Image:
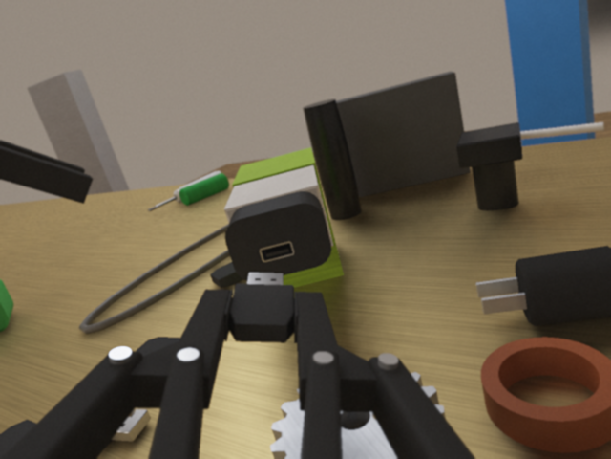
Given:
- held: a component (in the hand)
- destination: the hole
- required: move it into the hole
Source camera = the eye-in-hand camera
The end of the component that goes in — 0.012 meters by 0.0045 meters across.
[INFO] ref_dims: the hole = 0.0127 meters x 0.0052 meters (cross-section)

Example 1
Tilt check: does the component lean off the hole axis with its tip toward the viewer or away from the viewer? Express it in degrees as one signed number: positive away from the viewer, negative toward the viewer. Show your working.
Tip at (266, 278)
30 mm back along its center line: (262, 321)
If it were straight, that would be at (261, 322)
The difference has a component of 0.4 px toward the viewer
At about 3.01 px/mm, that's 0.4 / 3.01 = 0.1 mm
Its back end leans asin(0.1 / 30) = 0° that way
=> 0
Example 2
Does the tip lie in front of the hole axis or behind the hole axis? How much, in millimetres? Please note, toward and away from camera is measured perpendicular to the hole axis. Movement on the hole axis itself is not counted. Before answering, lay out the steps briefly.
Tip at (266, 278), hole at (276, 251)
Gap along the axis ≈ 30.5 mm
Pushed straight in, it lands at (269, 247)
Its miss has a component of 4.1 px toward the viewer
Scale that way ≈ 2.25 px/mm
Offset = 4.1 / 2.25 = 1.8 mm
=> in front, 1.8 mm
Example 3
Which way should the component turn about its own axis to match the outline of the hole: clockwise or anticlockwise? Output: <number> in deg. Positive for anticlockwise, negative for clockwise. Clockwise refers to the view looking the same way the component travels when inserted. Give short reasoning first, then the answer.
Across its tip, its midline runs from (249, 278) to (283, 279)
Matched to the hole, that would run from (249, 282) to (282, 274)
So it's rolled about 18° clockwise
=> 18
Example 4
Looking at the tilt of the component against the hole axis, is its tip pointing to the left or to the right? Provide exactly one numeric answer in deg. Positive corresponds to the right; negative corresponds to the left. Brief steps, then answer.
Tip at (266, 278)
30 mm back along its center line: (262, 321)
If it were straight, that would be at (261, 322)
The difference has a component of 0.9 px to the right
At about 3.42 px/mm, that's 0.9 / 3.42 = 0.3 mm
Its back end leans asin(0.3 / 30) = 1° that way, so its tip points to the left
=> -1
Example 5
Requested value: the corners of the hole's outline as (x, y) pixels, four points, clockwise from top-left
(260, 249), (290, 242), (293, 253), (263, 261)
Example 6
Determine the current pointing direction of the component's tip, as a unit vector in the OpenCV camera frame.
[-0.04, -0.33, 0.94]
